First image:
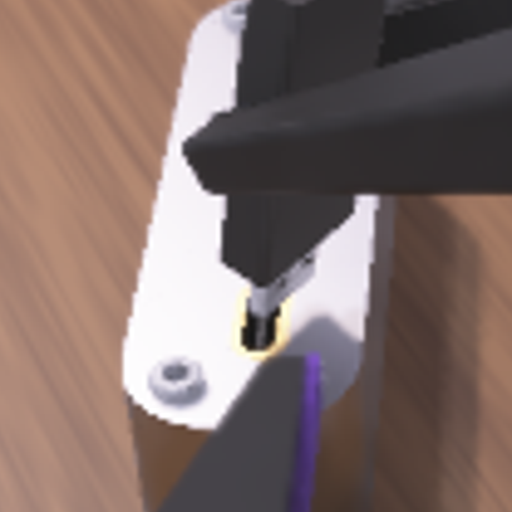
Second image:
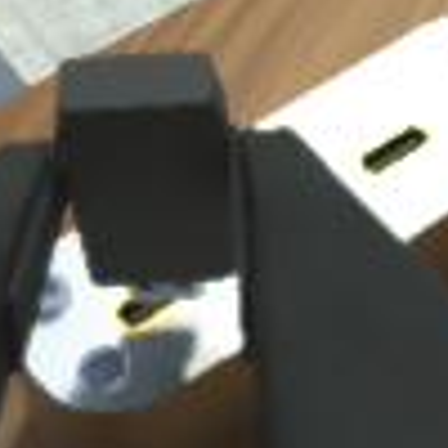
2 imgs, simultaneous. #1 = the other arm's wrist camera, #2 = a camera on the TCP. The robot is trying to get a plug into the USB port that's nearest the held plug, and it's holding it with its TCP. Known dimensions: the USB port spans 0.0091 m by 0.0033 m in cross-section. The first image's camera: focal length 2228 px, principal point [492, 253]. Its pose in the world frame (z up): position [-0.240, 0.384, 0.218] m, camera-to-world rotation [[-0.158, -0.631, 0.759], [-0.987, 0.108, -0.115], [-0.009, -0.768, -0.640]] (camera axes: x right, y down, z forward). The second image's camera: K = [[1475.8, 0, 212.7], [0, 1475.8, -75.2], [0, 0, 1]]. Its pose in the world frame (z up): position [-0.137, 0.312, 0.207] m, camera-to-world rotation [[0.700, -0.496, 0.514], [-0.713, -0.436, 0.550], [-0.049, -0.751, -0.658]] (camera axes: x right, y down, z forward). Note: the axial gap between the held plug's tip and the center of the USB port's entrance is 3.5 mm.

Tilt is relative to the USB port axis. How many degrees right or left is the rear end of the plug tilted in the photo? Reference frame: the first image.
8° right.
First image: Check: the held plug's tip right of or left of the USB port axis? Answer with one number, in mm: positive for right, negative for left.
+2.1
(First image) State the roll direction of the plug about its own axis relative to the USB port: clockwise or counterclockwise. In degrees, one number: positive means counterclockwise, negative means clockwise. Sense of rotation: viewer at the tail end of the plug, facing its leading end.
-34
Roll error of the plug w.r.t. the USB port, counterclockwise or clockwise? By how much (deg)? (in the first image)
clockwise, 34°
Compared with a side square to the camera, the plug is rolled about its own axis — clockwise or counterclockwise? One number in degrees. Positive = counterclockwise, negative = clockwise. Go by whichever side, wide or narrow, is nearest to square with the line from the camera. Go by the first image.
-34
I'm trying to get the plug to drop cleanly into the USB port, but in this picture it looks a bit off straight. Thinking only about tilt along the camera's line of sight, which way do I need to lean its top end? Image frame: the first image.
Away from the camera
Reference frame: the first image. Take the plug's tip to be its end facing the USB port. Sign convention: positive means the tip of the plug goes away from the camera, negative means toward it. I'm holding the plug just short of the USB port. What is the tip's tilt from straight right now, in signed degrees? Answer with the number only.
7
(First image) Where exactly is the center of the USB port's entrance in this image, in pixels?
[261, 319]
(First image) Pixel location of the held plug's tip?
[281, 290]
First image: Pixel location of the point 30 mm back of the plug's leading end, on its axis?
[311, 47]
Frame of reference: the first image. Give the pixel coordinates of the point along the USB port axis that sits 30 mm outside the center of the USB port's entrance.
[234, 55]
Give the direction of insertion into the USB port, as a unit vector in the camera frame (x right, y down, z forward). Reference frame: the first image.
[0.01, 0.77, 0.64]
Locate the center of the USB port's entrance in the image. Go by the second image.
[157, 297]
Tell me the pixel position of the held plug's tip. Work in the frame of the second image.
[167, 290]
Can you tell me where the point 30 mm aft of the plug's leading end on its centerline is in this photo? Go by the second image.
[144, 139]
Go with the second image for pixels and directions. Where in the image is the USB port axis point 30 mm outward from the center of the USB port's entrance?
[132, 97]
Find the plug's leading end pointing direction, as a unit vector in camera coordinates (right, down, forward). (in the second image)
[0.04, 0.61, 0.79]
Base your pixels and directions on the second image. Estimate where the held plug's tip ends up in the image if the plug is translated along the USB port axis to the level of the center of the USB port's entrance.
[169, 310]
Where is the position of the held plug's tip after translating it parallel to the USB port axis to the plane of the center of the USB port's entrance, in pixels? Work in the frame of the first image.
[283, 318]
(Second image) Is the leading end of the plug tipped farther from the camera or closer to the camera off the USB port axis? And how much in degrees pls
farther, 11°
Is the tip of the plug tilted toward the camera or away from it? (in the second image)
away
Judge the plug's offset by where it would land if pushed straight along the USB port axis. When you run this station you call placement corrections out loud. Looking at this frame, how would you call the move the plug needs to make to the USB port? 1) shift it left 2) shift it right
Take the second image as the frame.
1
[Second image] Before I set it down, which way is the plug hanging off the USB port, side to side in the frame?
Right
